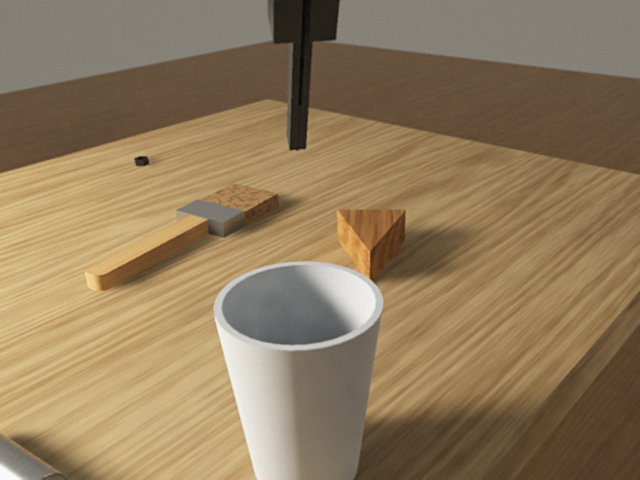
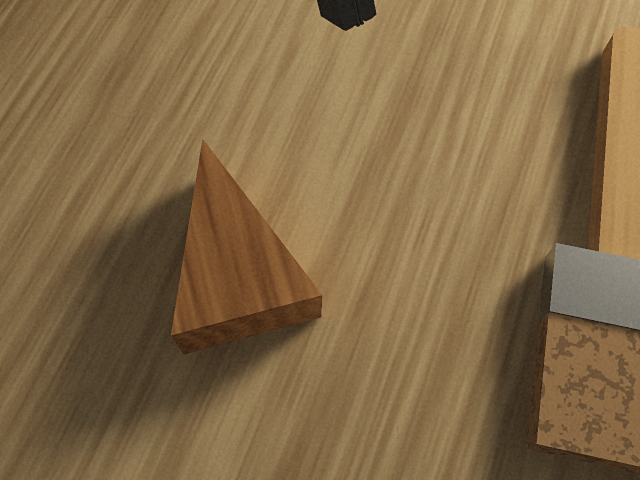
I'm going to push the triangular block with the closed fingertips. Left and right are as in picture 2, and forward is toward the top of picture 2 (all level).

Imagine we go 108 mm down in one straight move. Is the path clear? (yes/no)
no
